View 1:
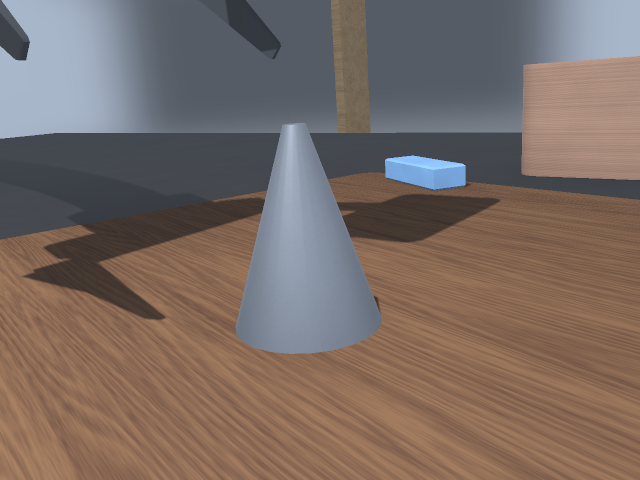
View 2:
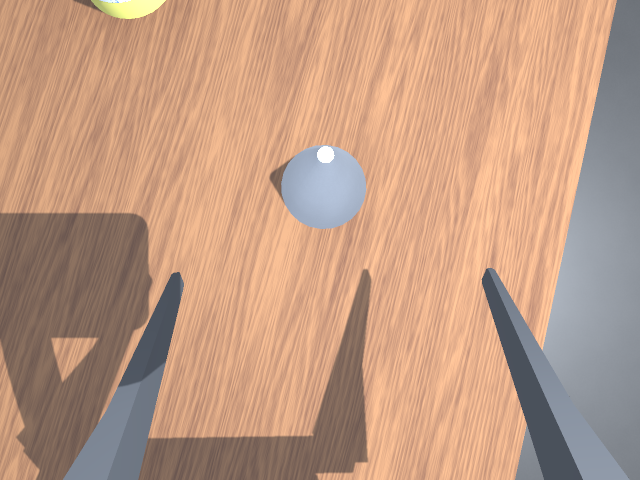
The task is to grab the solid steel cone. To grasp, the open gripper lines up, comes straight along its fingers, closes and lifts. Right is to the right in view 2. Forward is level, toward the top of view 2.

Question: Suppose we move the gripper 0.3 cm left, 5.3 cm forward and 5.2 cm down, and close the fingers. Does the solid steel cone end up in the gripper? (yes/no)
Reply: yes

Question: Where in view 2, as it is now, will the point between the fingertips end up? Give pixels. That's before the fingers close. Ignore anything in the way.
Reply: (323, 165)

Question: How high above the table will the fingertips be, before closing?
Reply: 4.0 cm

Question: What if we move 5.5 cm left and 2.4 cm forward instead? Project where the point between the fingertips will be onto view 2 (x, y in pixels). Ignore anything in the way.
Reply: (177, 206)

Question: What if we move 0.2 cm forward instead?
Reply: (333, 270)

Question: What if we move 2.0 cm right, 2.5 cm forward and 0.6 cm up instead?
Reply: (393, 200)

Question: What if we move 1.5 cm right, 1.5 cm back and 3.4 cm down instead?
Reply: (364, 310)
